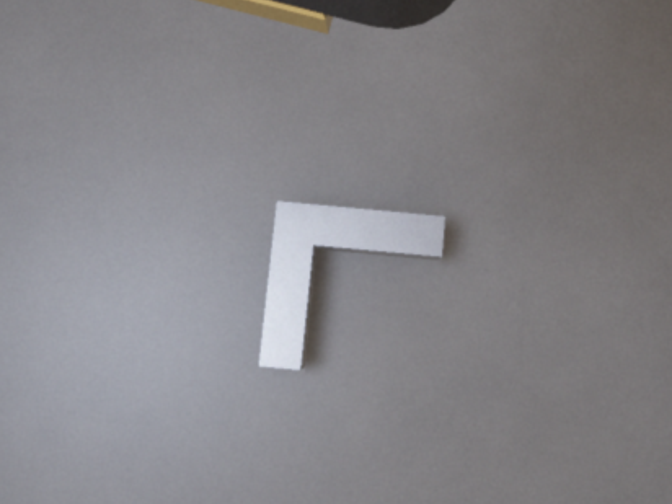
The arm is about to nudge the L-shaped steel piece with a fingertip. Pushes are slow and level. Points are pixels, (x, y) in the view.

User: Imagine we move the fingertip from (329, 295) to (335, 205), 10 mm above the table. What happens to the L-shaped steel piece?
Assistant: It slides along with almost no turn.
